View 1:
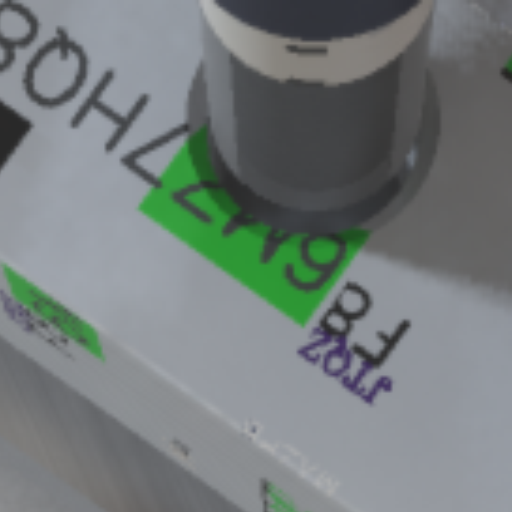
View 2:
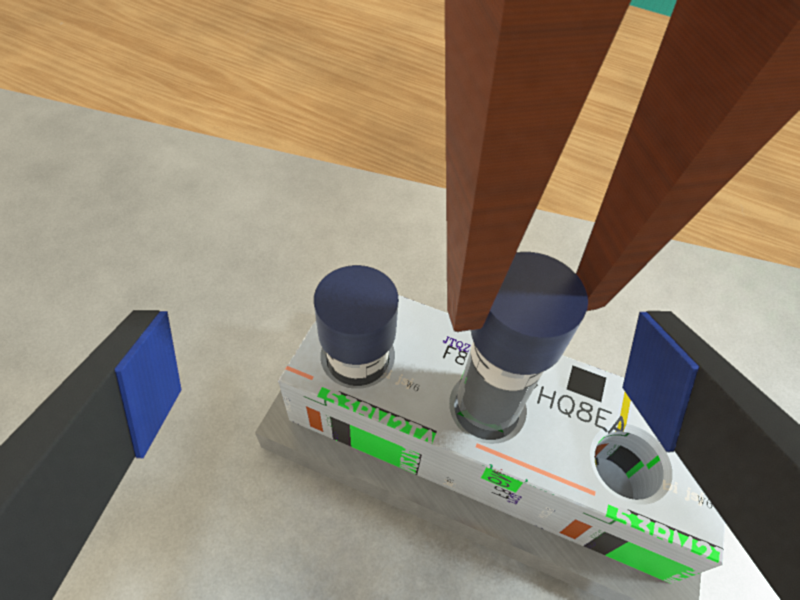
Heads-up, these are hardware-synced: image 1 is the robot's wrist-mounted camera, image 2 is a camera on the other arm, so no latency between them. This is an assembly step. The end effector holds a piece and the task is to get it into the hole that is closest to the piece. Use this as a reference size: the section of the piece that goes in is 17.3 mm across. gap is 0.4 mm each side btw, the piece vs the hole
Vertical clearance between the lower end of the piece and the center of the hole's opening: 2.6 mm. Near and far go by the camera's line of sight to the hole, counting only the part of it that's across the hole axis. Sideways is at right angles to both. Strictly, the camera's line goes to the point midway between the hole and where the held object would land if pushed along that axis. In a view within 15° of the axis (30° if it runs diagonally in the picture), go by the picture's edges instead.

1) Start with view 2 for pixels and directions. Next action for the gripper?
It's lined up and straight, so guide it straight in.
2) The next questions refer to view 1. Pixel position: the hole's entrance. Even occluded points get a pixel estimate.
(312, 121)
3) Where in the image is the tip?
(315, 110)
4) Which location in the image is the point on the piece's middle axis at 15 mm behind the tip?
(316, 26)
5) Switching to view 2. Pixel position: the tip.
(488, 401)
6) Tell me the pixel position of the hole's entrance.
(488, 406)
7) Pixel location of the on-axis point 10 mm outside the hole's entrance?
(494, 389)
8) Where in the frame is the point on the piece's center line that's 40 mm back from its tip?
(523, 319)
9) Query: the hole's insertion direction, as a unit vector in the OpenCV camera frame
[-0.05, 0.59, 0.81]
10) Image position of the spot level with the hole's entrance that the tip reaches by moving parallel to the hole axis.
(487, 405)
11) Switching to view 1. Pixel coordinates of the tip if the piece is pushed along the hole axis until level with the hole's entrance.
(314, 124)
